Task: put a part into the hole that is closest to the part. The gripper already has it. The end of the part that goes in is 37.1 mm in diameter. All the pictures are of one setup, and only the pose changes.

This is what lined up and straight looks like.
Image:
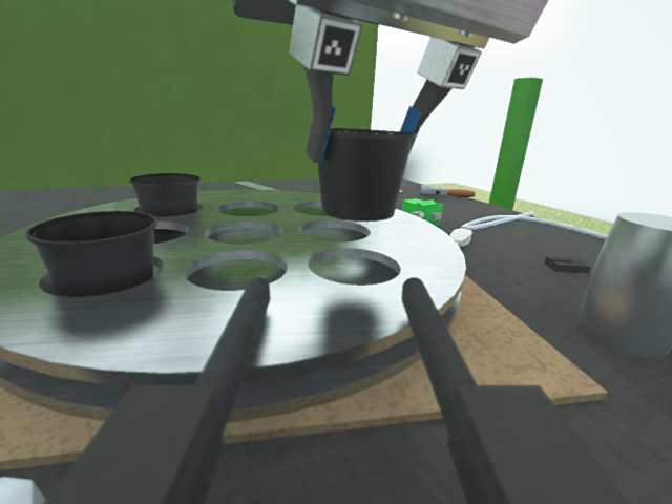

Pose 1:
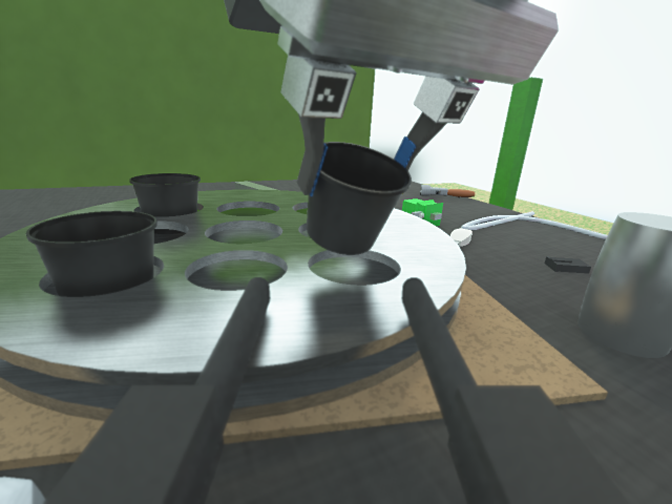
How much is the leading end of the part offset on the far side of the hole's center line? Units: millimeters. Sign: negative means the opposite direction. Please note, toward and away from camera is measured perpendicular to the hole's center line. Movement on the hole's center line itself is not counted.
1.4
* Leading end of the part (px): (340, 232)
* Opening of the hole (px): (354, 264)
